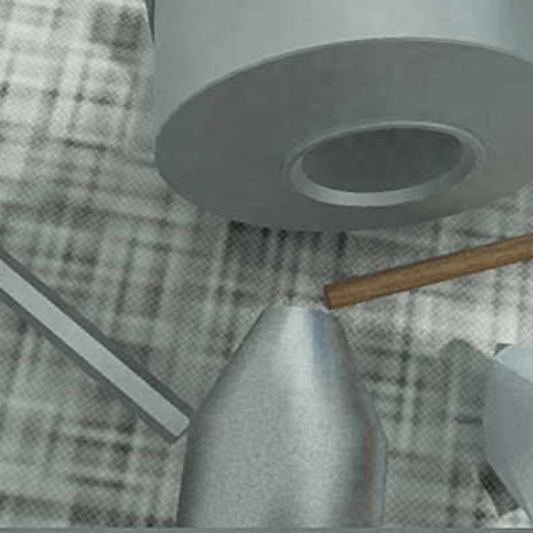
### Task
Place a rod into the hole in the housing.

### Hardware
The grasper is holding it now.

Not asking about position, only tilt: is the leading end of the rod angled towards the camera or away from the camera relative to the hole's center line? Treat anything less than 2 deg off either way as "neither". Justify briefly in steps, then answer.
If it were straight, the rod would be seen about 78° from end-on
It's seen about 77° from end-on
Its back end leans 78 - 77 = 1° towards the camera, so its leading end points away from the camera
=> neither
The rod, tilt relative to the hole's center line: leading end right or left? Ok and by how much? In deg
8 deg right
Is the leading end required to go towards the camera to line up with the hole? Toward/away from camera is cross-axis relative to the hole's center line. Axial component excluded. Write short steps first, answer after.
Leading end at [300, 316], hole at [381, 172]
Gap along the axis ≈ 30.0 mm
Pushed straight in, it lands at [293, 123]
Its miss has a component of 55.1 px towards the camera
Scale that way ≈ 2.7 px/mm
Offset = 55.1 / 2.7 = 20.4 mm
=> no
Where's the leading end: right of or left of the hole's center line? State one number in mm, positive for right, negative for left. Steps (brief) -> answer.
Leading end at [300, 316], hole at [381, 172]
Gap along the axis ≈ 30.0 mm
Pushed straight in, it lands at [293, 123]
Its miss has a component of 85.2 px left
Scale that way ≈ 6.08 px/mm
Offset = 85.2 / 6.08 = 14.0 mm
=> -14.0
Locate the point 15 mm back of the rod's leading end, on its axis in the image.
[289, 422]
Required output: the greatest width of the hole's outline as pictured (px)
163
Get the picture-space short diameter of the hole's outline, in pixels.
66
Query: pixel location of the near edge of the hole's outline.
[384, 134]
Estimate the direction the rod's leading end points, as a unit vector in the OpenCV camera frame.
[0.11, -0.97, 0.22]
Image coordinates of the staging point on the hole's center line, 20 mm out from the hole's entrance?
[388, 280]
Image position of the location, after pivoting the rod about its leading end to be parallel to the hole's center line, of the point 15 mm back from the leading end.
[304, 423]
